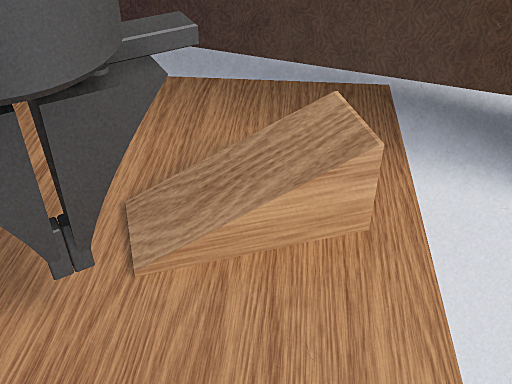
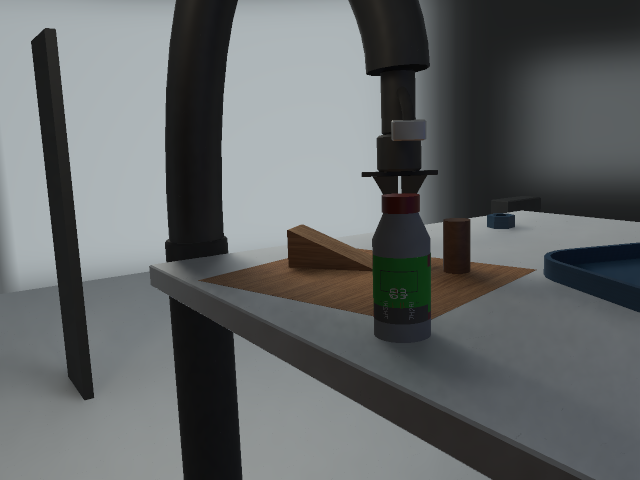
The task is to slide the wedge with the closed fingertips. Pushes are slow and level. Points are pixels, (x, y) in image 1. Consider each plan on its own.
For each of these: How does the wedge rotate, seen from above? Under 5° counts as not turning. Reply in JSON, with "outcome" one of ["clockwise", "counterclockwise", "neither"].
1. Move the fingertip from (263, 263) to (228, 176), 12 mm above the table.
{"outcome": "clockwise"}
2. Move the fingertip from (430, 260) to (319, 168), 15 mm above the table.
{"outcome": "counterclockwise"}
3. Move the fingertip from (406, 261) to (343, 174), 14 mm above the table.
{"outcome": "counterclockwise"}
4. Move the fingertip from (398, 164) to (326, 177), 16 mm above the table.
{"outcome": "neither"}
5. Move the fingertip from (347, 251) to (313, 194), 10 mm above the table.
{"outcome": "counterclockwise"}
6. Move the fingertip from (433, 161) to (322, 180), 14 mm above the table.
{"outcome": "neither"}
